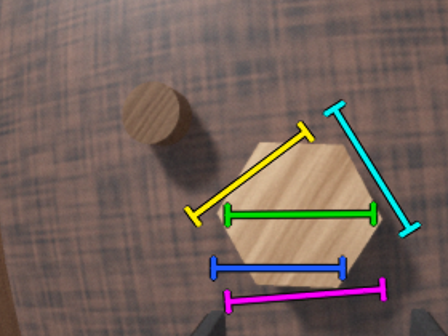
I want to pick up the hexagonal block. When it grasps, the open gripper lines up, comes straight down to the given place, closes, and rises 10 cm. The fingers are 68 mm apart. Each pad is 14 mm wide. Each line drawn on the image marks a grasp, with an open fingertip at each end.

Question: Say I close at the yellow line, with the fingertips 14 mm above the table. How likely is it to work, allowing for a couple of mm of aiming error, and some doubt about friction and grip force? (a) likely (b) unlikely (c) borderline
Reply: b
